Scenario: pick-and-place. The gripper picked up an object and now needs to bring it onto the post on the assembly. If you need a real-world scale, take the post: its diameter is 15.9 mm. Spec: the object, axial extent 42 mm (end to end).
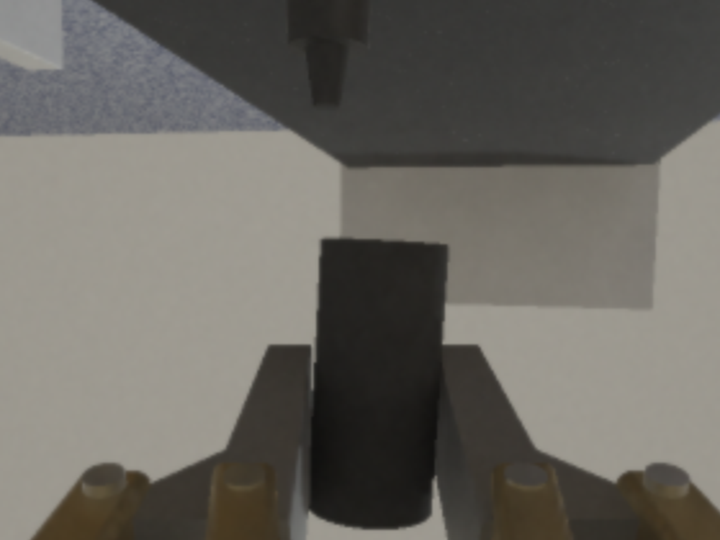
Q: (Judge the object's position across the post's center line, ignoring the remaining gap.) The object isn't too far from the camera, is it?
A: No, it isn't.

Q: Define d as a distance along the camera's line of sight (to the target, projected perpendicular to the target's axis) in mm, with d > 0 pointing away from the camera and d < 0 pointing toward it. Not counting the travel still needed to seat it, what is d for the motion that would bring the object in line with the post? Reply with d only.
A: 19.6
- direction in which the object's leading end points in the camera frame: [0.05, -0.99, -0.10]

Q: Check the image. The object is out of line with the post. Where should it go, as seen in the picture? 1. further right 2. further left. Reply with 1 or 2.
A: 2

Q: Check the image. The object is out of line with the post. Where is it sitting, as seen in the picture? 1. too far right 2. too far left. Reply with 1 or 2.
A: 1
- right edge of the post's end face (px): [340, 107]
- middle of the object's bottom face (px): [384, 241]

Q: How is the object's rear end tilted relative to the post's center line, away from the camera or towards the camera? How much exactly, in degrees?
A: away, 0.9 deg
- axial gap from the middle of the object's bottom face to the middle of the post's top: 24.1 mm
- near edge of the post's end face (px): [326, 103]
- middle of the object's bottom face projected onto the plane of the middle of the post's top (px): [388, 79]
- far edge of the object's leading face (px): [381, 242]
